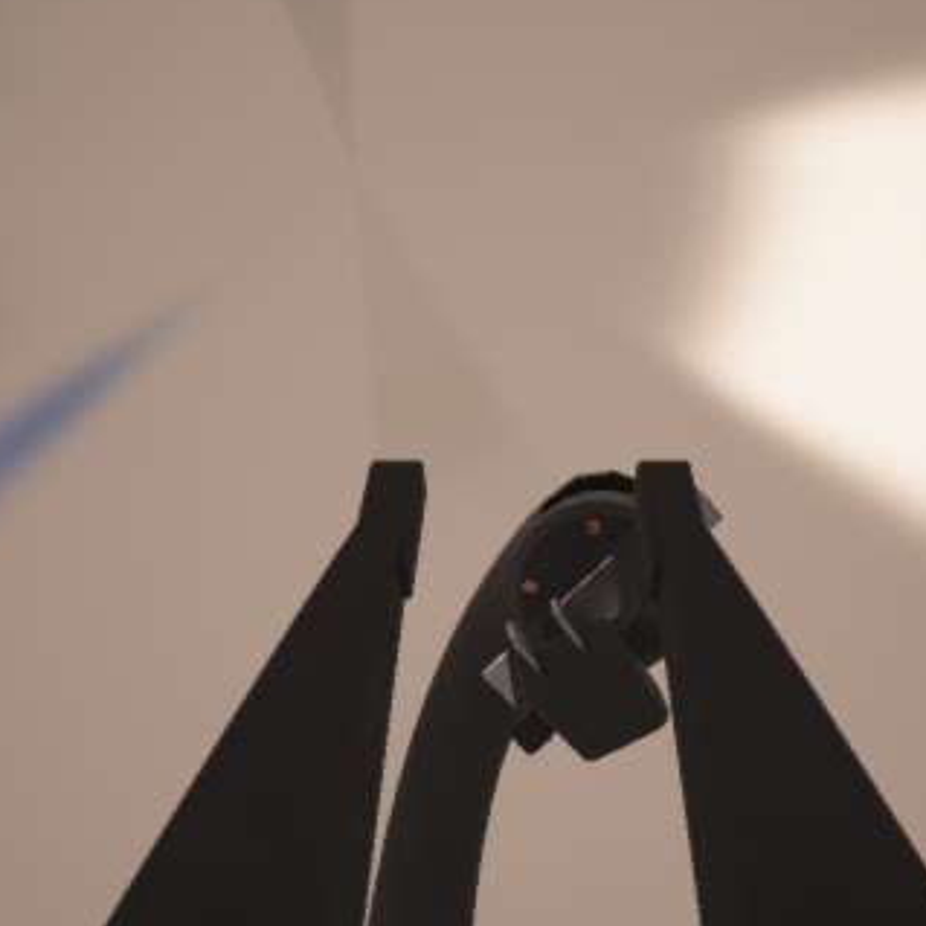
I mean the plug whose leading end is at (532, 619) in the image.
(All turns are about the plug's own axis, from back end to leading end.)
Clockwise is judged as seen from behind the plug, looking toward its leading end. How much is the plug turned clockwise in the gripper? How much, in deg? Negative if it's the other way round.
-7
